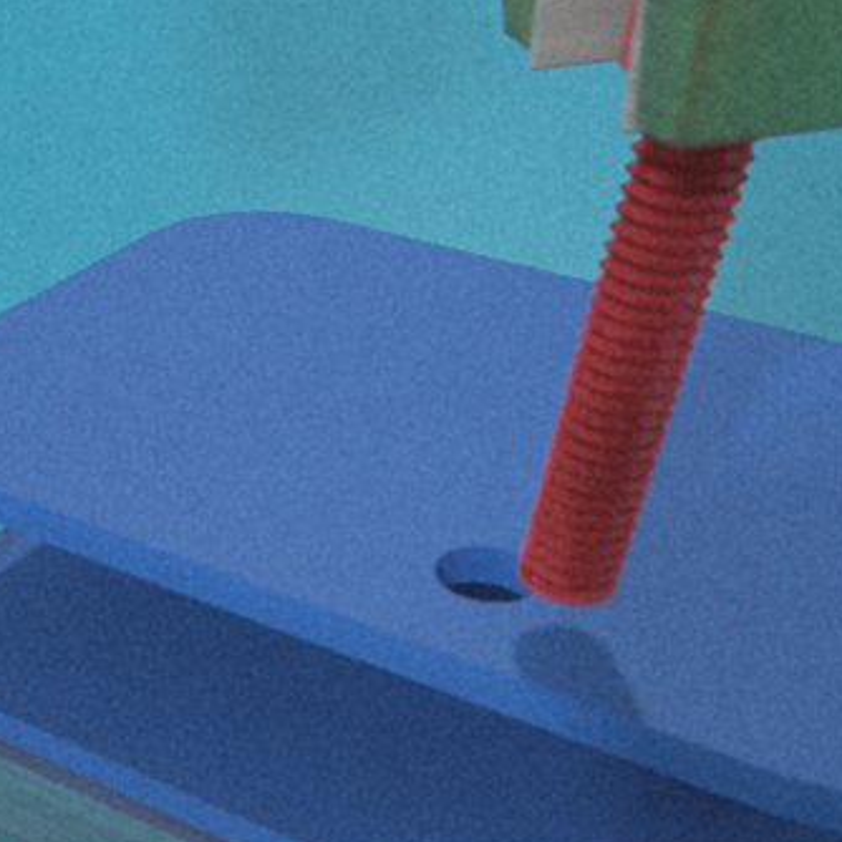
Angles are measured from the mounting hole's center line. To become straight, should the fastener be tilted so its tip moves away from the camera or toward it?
It should be tilted so its tip moves away from the camera.
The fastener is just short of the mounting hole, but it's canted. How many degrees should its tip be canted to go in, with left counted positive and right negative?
-4°
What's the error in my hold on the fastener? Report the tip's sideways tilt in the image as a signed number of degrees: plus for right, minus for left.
-4°
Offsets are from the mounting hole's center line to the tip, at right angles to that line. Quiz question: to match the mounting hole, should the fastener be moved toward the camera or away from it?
Away from it
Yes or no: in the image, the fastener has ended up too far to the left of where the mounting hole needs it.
No
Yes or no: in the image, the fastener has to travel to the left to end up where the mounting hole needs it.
Yes
